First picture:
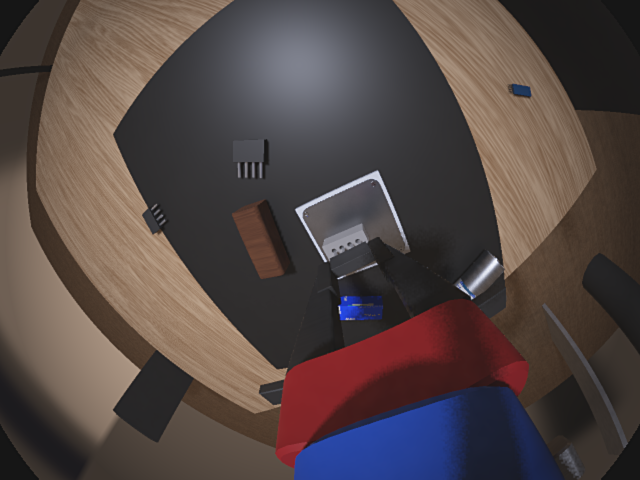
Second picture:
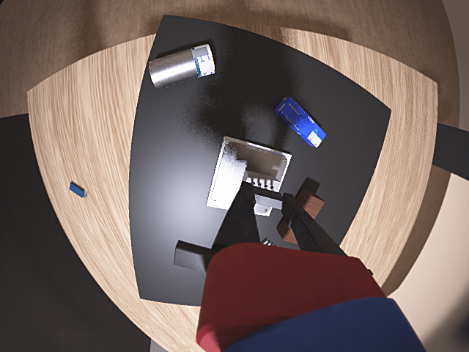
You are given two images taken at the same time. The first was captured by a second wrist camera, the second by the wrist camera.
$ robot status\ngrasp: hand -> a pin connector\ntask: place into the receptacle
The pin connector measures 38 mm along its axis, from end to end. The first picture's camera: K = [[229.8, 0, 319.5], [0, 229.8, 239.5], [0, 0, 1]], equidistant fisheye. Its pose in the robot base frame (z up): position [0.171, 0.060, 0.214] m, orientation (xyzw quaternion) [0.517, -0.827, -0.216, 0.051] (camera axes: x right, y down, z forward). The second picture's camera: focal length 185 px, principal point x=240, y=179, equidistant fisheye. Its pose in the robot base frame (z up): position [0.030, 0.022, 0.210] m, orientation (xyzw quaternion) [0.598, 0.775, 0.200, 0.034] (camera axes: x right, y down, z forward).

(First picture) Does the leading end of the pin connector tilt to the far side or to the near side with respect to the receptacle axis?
far side
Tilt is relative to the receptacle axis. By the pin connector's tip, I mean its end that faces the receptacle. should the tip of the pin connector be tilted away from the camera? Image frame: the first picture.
no
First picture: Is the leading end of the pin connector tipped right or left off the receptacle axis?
left
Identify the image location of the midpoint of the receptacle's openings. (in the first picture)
x=345, y=246
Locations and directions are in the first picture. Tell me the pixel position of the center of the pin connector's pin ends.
x=347, y=247
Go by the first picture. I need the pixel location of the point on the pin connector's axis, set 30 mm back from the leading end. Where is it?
x=352, y=261
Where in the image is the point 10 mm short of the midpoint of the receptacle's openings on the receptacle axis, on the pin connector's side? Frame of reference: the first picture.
x=345, y=251
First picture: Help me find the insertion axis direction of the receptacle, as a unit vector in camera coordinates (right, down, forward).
[0.14, -0.41, 0.90]
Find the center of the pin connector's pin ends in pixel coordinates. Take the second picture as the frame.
x=262, y=187
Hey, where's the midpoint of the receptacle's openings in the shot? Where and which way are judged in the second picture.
x=262, y=185
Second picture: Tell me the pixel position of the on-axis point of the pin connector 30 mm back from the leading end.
x=266, y=198
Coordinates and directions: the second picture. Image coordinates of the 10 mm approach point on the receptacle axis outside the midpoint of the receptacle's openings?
x=265, y=189
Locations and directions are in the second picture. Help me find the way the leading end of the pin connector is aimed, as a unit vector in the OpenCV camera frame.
[-0.01, -0.32, 0.95]
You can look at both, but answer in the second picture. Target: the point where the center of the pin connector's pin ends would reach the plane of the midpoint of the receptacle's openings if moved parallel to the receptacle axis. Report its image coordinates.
x=261, y=185
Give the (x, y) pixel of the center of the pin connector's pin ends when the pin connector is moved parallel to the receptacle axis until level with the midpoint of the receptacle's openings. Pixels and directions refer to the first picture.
x=347, y=245
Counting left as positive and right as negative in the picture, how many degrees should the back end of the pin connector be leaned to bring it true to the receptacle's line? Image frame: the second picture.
-10.1°
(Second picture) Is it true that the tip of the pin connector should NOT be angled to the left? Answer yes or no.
no
